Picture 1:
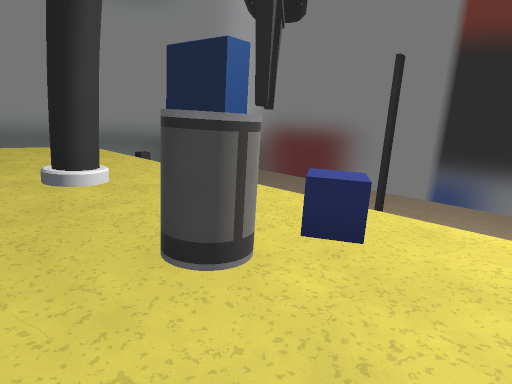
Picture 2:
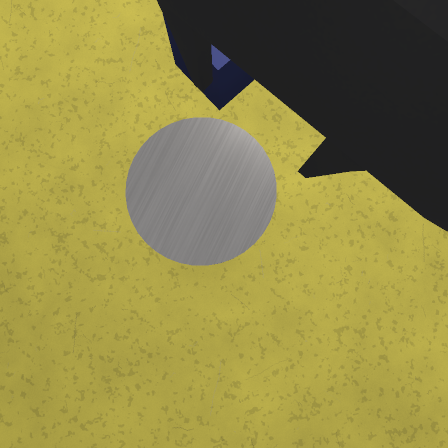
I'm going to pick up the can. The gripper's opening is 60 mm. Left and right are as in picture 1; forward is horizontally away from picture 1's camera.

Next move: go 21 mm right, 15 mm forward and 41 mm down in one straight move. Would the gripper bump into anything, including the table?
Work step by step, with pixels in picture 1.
Path of the gripper's tip: (265, 108) to (287, 162)
Height above the table: 115 mm to 74 mm
Nothing is in the way.
Answer: No.
